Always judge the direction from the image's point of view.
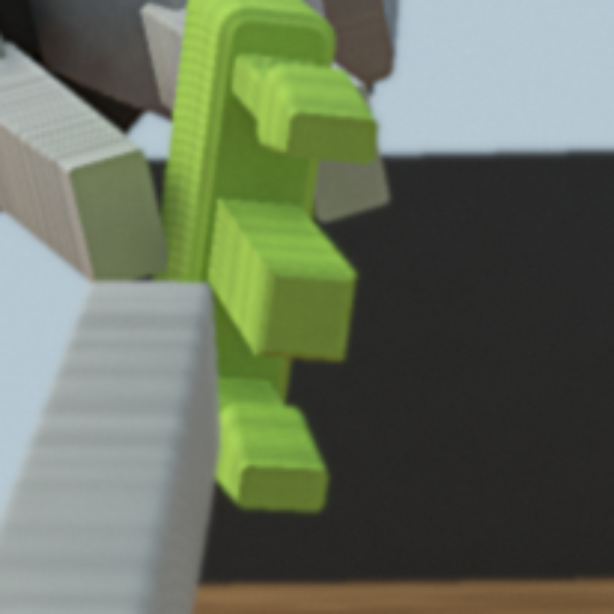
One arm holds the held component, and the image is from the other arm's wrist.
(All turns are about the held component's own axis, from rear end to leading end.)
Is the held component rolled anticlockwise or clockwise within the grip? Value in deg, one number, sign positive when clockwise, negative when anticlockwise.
20
